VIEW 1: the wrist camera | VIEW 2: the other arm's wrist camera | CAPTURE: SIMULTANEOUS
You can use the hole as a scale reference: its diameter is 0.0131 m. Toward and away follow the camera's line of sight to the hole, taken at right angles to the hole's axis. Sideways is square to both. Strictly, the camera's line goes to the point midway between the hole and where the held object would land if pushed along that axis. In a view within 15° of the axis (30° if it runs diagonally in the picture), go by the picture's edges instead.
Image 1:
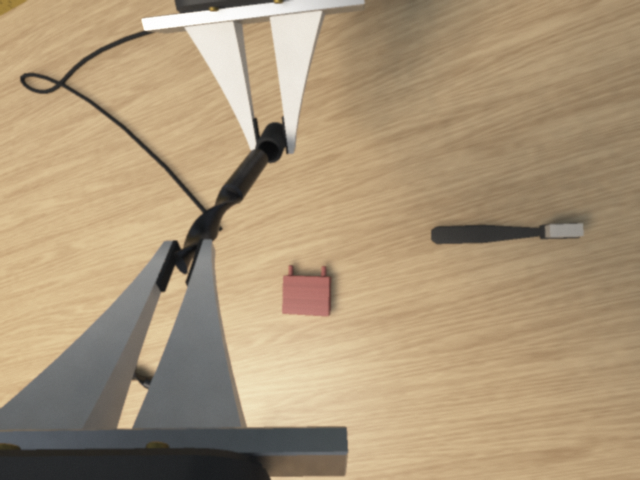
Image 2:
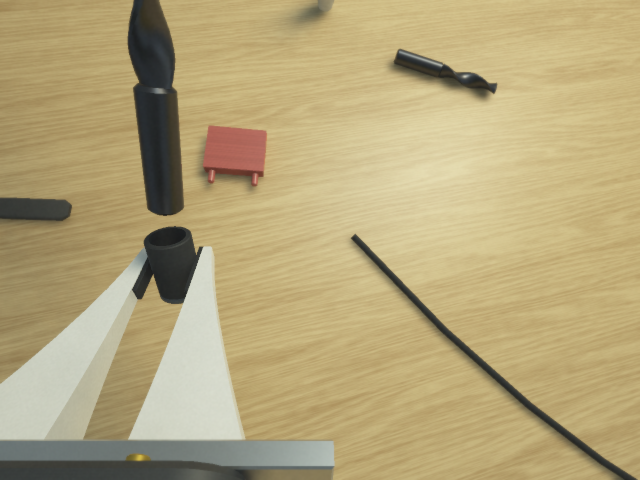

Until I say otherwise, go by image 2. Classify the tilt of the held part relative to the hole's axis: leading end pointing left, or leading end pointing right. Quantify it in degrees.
Left, 7.7 degrees
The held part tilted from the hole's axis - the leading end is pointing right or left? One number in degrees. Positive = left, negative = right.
7.7
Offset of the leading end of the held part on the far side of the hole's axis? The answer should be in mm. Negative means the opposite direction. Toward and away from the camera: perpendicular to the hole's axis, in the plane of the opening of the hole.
-2.7
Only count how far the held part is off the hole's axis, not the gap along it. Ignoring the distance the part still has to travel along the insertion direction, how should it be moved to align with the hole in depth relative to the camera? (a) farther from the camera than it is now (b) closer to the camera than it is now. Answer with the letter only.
a
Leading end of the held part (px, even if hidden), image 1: (259, 157)
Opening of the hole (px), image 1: (268, 150)
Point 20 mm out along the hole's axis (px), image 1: (261, 166)
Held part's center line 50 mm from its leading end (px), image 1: (222, 207)
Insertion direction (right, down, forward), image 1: [0.10, -0.63, 0.77]
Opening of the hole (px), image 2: (167, 236)
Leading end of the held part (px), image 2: (166, 209)
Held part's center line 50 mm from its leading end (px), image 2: (151, 46)
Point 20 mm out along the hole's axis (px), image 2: (154, 186)
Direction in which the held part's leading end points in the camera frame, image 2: [-0.14, 0.85, 0.50]
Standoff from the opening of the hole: 12.0 mm
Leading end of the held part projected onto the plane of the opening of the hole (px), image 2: (173, 238)
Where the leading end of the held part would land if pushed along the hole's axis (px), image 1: (263, 148)
